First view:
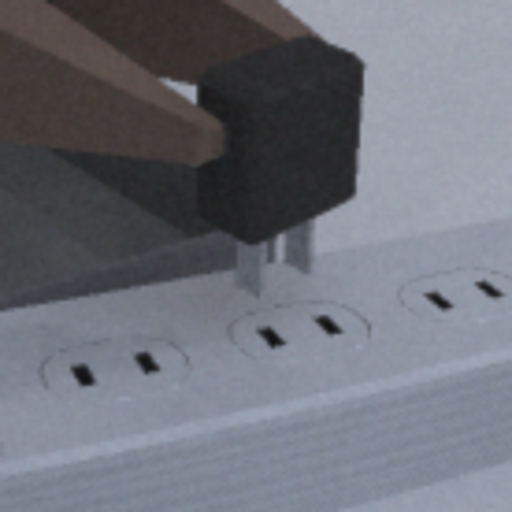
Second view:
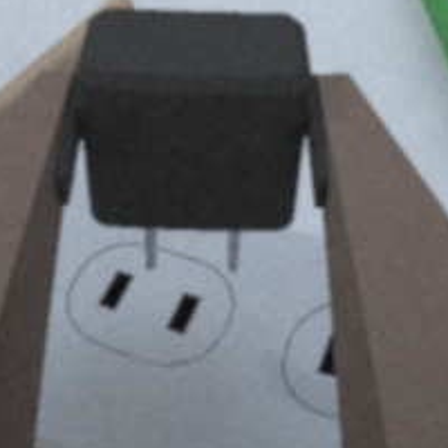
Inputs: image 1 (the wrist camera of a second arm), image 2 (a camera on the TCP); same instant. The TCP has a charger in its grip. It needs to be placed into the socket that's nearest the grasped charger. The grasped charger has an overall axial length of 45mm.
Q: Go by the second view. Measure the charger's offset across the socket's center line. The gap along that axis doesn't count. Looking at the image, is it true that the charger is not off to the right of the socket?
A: No
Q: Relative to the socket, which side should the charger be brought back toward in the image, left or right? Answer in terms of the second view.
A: Left
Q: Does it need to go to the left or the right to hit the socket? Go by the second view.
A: left
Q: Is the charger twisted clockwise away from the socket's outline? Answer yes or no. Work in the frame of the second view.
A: No
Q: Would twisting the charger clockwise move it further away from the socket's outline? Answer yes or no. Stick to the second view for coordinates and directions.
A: No
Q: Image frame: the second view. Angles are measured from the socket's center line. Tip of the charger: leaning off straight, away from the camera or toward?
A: Toward
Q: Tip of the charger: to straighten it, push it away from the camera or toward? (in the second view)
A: Away
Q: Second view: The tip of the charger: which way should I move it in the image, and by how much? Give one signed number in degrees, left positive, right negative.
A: -4.2°
